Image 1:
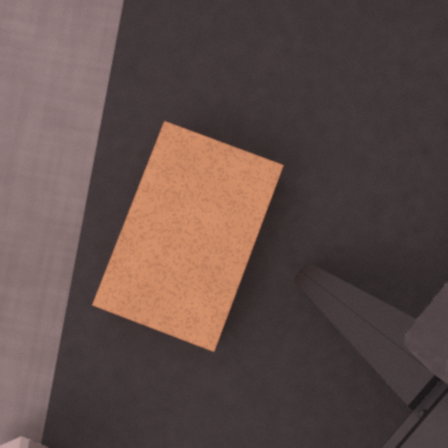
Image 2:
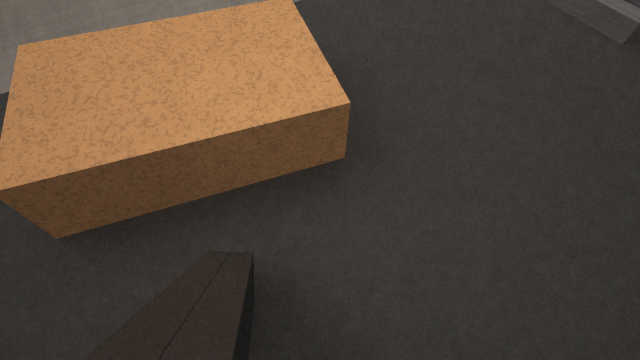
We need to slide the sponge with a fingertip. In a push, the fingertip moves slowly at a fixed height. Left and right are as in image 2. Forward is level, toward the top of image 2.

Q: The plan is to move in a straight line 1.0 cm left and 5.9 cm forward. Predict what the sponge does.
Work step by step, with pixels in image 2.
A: The push goes from (233, 272) to (228, 132).
In image 2, it goes mostly up.
The center of mass is at (186, 103). Projected to the push's height, it's at (193, 119).
The push's line passes right of the center of mass.
Pushing up, right of the center of mass, turns it counterclockwise.
Answer: It slides, and turns counterclockwise by about 10° (seen from above).

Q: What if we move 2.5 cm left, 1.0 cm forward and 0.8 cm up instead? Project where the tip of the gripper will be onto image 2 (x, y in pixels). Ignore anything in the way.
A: (151, 231)

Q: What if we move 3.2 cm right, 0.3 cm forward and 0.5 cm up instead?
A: (335, 256)
